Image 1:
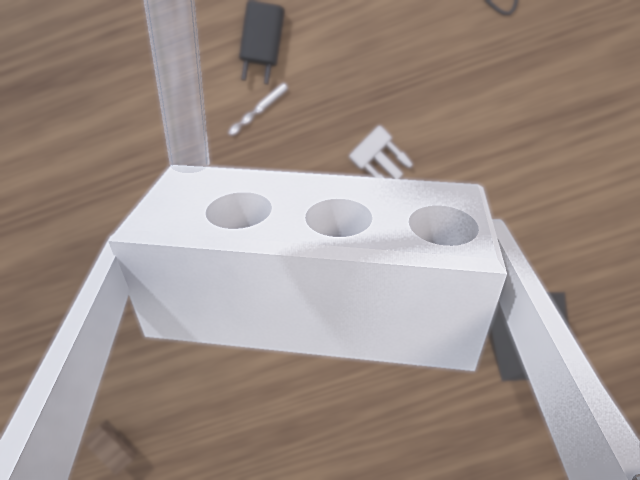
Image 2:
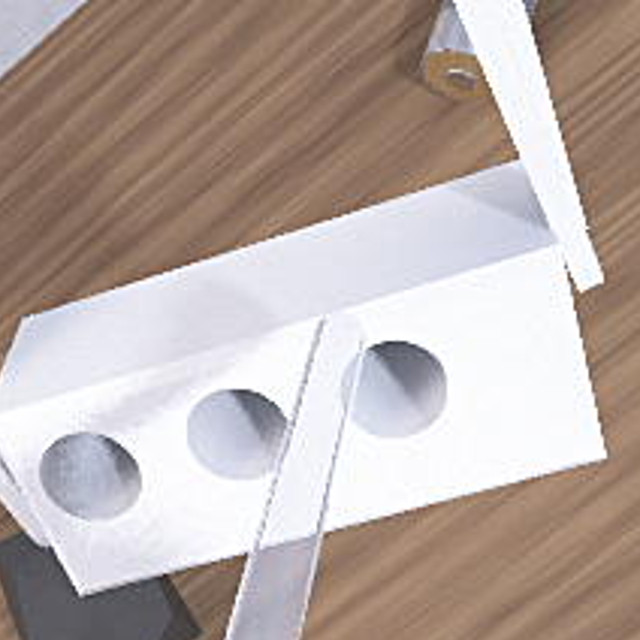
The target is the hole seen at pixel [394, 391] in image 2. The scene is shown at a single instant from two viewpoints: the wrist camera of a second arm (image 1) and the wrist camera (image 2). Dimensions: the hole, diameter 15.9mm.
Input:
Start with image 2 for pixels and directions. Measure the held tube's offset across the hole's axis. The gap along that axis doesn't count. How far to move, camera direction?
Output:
21 mm away from the camera.
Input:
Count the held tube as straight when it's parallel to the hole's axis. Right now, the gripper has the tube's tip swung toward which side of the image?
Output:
Right
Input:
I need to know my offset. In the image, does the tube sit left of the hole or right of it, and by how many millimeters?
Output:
Left of it, 7 mm
